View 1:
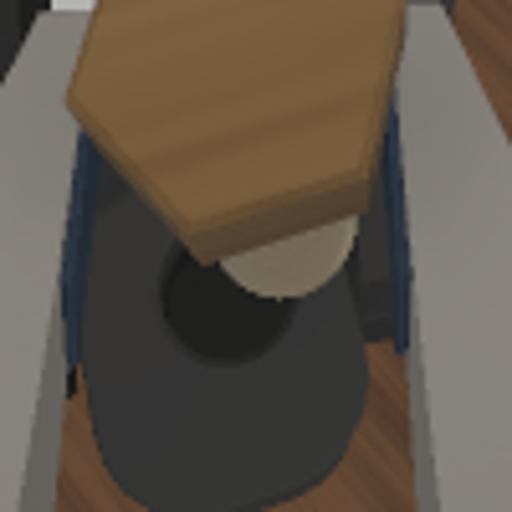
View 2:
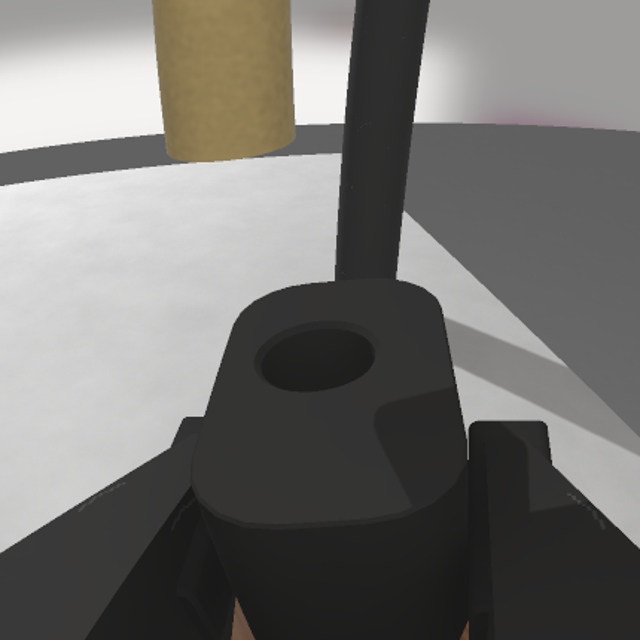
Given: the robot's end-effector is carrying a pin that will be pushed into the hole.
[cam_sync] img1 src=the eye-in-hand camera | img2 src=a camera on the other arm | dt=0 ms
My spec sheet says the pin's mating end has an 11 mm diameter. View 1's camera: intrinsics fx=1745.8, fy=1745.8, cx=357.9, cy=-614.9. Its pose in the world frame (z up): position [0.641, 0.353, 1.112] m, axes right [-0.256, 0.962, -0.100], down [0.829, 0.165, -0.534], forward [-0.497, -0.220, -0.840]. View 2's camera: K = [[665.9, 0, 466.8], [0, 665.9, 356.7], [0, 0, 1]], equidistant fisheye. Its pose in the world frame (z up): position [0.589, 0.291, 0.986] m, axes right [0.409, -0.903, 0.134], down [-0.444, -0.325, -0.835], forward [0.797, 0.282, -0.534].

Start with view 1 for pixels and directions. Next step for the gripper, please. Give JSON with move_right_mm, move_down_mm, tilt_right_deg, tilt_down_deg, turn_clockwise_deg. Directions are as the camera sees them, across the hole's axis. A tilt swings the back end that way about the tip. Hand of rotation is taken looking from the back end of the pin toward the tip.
{"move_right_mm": -4.6, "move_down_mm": 1.5, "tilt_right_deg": 3, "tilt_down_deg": 0, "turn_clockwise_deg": 0}
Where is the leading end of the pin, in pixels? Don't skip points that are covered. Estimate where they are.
(282, 215)
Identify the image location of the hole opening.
(226, 281)
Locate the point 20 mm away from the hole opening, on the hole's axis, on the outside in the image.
(220, 241)
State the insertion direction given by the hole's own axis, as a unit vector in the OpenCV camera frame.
[-0.04, 0.57, 0.82]
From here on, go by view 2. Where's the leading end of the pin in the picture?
(231, 141)
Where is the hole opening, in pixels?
(317, 353)
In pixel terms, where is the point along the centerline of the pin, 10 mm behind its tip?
(222, 23)
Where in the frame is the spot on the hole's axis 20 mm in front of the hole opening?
(290, 152)
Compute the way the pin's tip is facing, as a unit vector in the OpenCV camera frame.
[-0.04, 0.83, 0.56]
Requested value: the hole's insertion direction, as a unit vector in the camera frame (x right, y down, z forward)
[0.01, 0.83, 0.55]
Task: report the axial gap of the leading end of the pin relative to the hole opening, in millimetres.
21.5 mm
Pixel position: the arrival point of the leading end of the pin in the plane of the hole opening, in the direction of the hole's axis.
(268, 358)
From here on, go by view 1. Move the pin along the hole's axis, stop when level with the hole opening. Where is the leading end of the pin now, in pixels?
(282, 261)
